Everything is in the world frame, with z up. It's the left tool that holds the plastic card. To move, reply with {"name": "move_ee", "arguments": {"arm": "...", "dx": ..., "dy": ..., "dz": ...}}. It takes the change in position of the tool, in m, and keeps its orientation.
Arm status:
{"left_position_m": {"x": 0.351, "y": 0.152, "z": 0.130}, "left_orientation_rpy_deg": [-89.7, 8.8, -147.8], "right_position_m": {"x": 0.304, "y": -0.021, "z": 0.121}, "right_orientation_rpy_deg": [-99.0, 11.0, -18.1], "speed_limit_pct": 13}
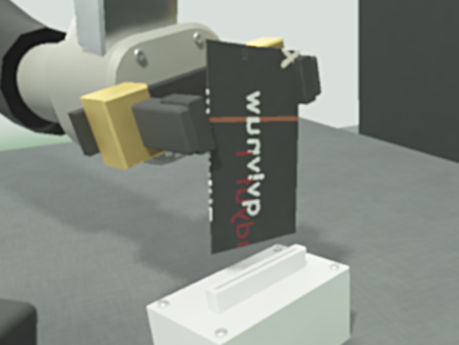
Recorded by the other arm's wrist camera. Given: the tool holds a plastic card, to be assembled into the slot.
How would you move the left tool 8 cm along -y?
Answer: {"name": "move_ee", "arguments": {"arm": "left", "dx": 0.000, "dy": -0.080, "dz": 0.000}}
